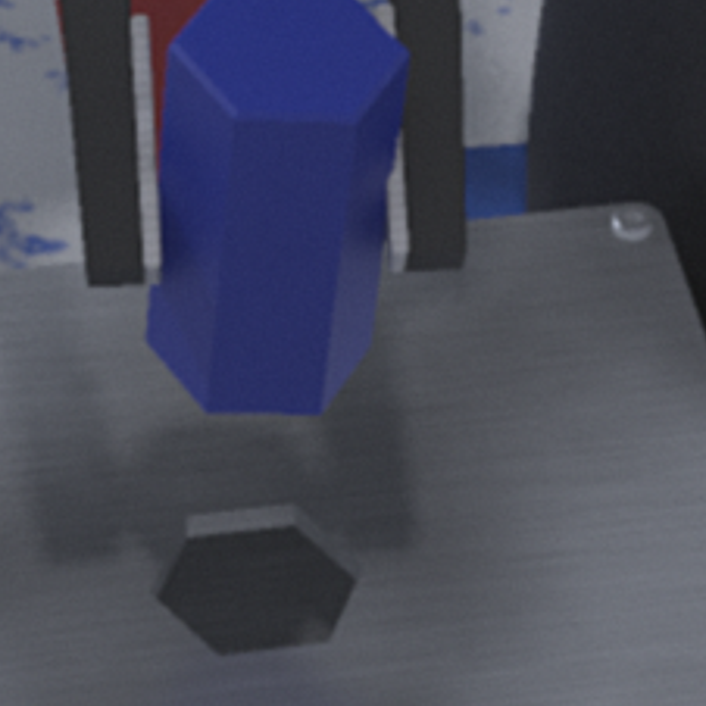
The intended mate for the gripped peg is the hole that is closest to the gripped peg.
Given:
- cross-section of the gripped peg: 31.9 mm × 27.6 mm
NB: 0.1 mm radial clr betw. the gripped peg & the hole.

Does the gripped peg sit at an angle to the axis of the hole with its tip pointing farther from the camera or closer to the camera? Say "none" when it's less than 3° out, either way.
none
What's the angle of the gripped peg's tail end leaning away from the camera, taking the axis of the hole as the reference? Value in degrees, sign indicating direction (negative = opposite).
-1
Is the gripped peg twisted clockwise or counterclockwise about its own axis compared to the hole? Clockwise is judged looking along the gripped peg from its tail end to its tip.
clockwise
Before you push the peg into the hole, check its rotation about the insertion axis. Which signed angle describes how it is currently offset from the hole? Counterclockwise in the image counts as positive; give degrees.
-7°
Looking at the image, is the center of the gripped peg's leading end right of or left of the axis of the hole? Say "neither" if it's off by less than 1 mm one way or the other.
neither
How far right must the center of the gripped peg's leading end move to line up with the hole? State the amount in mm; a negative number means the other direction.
1
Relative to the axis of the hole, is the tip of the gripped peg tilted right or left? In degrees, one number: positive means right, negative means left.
-3
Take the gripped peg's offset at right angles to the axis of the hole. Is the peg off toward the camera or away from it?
away
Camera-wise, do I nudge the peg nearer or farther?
nearer
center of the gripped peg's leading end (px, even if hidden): (257, 347)
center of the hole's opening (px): (257, 578)
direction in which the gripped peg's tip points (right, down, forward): [-0.11, 0.67, 0.74]
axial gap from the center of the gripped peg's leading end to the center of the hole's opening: 39 mm
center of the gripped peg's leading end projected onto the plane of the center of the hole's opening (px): (253, 537)
